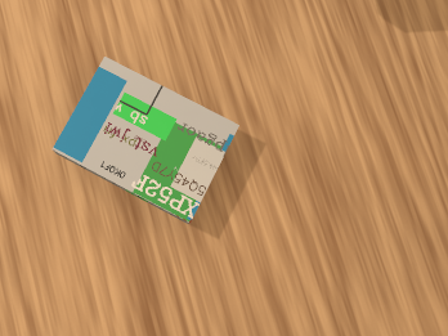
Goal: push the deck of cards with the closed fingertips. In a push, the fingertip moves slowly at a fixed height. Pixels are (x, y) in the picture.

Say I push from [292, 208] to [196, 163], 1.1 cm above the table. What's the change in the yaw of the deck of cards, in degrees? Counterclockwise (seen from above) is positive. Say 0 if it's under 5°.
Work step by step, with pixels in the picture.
In the picture, it goes mostly left.
The center of mass is at [145, 139].
The push's line passes through the center of mass.
Pushing left, through the center of mass, slides it with almost no turn.
Answer: 0
